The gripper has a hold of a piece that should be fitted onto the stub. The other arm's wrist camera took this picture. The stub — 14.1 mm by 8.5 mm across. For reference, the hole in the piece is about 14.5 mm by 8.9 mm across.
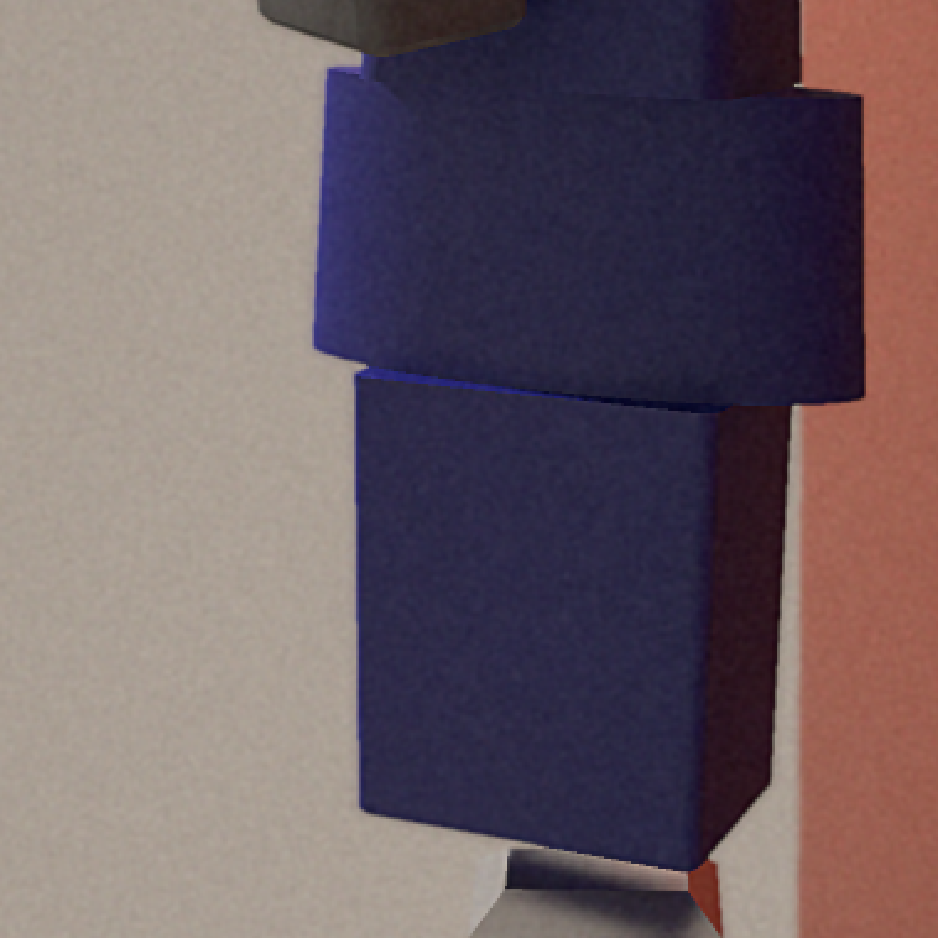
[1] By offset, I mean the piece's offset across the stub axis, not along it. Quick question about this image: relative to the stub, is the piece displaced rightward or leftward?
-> It's displaced leftward.
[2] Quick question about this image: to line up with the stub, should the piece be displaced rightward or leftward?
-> It should be displaced rightward.
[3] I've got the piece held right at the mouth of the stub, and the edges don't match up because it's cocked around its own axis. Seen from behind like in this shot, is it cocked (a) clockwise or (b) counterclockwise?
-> a
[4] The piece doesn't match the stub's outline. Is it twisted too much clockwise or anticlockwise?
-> clockwise
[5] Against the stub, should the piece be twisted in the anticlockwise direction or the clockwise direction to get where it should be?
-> anticlockwise
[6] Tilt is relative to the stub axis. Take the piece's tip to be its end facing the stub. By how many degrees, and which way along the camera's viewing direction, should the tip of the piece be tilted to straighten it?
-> 7° away from the camera
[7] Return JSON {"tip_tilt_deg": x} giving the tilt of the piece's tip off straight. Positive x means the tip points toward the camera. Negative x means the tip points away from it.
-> {"tip_tilt_deg": 7}
